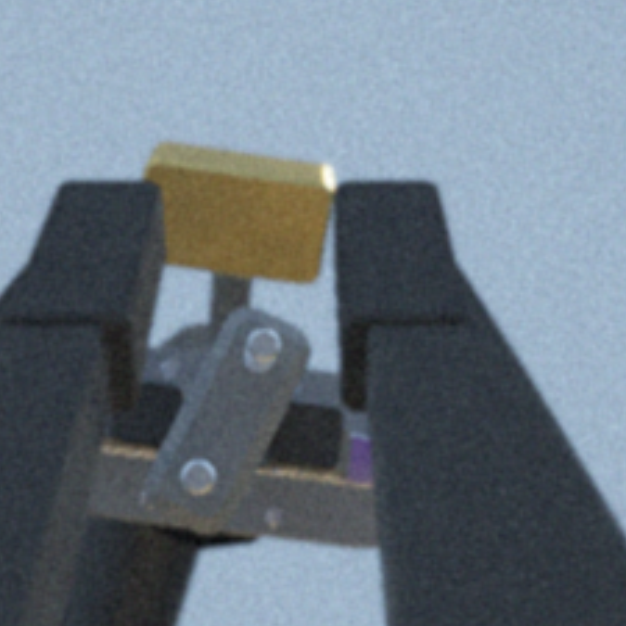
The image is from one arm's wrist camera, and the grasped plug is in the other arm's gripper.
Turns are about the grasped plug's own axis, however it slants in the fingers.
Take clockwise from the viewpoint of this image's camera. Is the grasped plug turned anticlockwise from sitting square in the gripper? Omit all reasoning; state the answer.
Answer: No

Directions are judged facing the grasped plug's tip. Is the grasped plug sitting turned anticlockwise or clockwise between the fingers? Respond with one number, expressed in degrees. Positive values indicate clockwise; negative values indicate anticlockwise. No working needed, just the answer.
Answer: 18.5

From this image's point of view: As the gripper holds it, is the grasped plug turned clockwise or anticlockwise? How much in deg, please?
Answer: Clockwise, 18.5°

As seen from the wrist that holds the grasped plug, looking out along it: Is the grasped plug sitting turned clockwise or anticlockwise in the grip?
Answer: Anticlockwise
